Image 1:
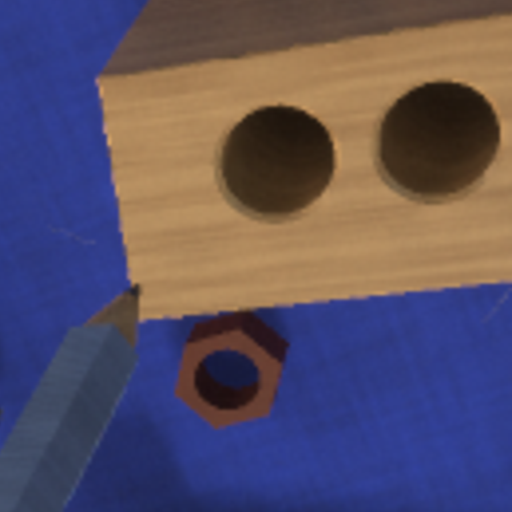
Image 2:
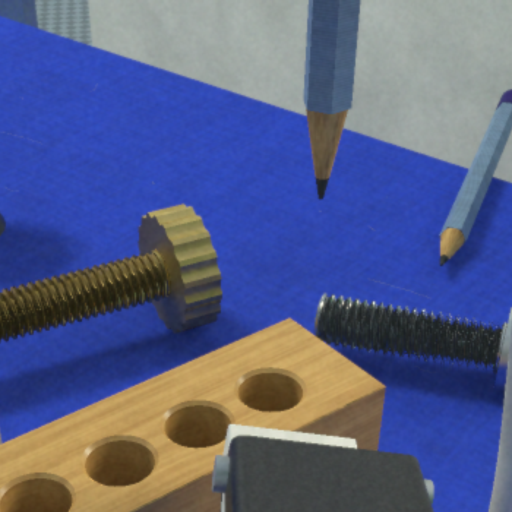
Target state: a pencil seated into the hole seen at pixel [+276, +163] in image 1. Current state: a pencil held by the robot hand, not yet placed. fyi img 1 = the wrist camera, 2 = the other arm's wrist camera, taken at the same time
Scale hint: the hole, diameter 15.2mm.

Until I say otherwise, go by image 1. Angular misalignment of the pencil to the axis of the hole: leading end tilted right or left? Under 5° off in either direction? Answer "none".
none
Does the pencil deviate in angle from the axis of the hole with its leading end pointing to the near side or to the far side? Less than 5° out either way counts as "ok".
ok
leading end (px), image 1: [136, 287]
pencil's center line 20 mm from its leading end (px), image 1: [95, 363]
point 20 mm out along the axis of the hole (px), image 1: [251, 220]
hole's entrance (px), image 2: [270, 389]
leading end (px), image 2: [320, 198]
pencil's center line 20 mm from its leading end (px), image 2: [327, 99]
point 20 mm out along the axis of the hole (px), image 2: [272, 316]
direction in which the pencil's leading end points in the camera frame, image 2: [0.00, 0.73, 0.68]
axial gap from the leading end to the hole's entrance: 0.0464 m
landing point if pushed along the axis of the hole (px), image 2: [309, 382]
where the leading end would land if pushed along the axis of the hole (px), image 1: [207, 148]
